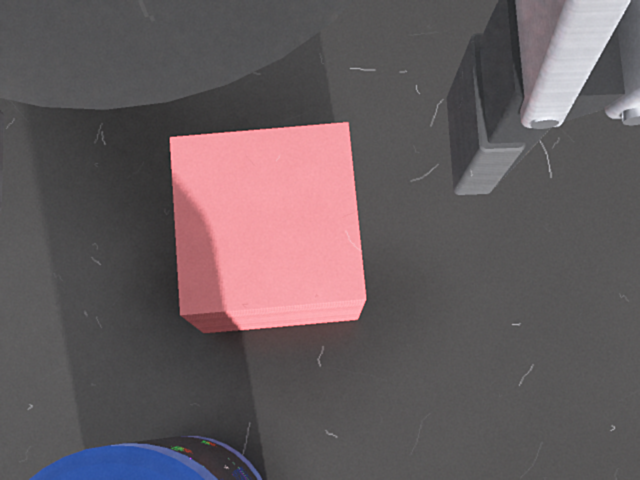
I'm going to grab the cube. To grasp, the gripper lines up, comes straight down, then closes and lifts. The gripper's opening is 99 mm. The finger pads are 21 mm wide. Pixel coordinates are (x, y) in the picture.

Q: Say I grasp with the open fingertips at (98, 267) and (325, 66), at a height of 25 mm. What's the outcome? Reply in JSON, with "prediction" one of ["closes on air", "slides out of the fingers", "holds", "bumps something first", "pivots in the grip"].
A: {"prediction": "slides out of the fingers"}
